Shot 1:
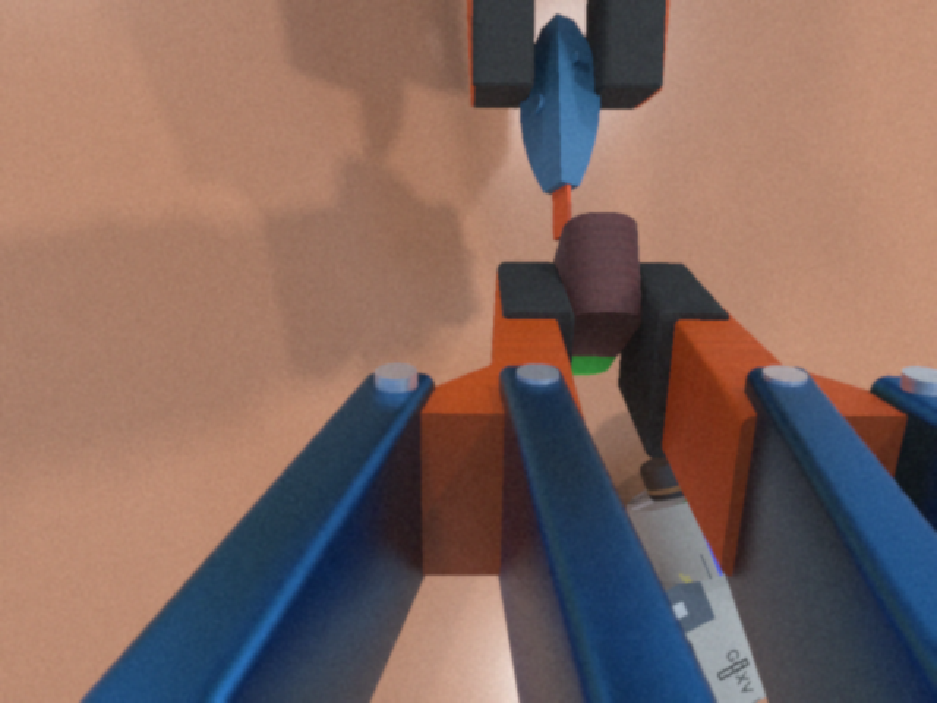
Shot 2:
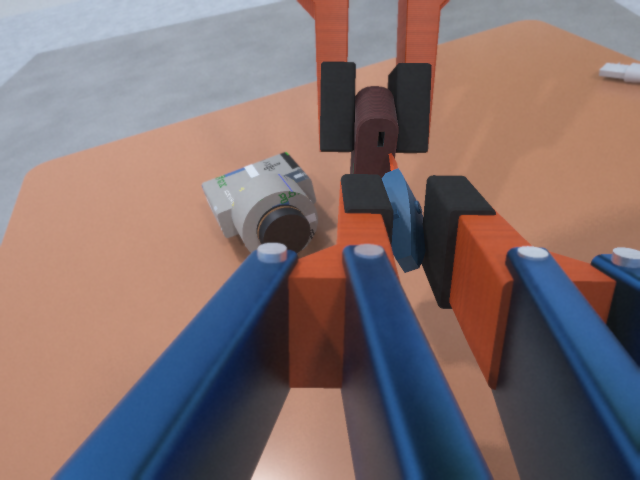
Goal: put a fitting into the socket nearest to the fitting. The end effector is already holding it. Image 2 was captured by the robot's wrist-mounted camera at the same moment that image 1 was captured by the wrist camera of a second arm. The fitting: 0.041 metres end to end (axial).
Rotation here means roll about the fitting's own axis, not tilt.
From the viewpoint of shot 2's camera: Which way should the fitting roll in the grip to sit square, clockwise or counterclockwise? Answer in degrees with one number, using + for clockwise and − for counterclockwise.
29
